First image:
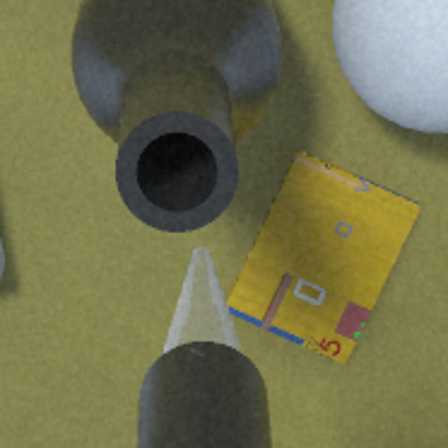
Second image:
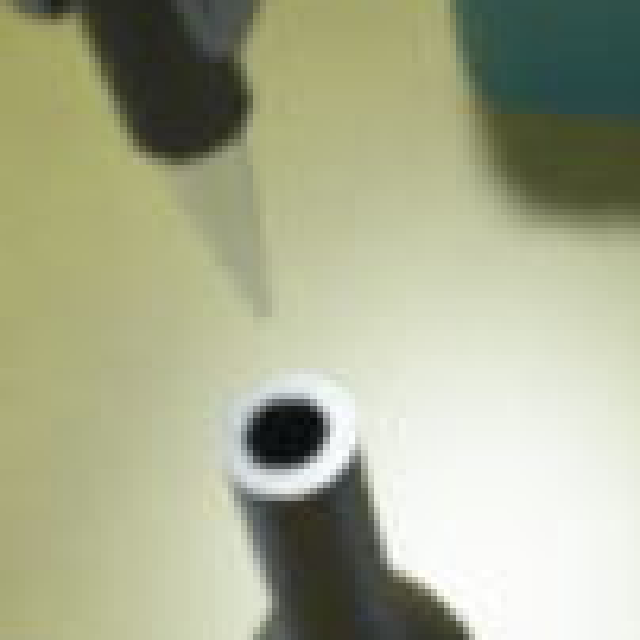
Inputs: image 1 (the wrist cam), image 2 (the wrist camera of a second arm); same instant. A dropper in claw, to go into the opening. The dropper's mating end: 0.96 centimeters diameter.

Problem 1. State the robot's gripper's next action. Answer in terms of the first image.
Tilt the dropper's tail end 4° toward the viewer, pivoting on its tip. Shift the dropper 3 mm to the left and 2 mm toward the viewer. Then guide it straight in.
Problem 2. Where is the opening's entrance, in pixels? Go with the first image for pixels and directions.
(177, 172)
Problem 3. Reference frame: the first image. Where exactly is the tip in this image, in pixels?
(201, 255)
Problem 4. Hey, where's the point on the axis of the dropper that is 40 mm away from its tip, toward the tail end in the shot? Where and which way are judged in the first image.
(203, 423)
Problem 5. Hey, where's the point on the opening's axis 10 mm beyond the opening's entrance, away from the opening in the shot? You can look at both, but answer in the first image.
(177, 195)
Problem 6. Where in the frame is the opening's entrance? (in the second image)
(287, 433)
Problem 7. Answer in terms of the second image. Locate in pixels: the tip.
(263, 311)
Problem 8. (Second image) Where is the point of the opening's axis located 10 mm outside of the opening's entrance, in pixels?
(272, 385)
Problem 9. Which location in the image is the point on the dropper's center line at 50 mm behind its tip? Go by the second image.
(151, 12)
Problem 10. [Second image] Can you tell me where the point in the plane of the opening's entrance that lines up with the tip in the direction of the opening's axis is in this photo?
(303, 451)
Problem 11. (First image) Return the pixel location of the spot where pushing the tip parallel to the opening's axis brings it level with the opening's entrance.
(198, 184)
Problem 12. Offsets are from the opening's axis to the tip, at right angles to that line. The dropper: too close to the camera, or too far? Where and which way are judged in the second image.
Too close
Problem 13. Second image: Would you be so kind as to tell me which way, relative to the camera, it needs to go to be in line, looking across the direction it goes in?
Away from the camera
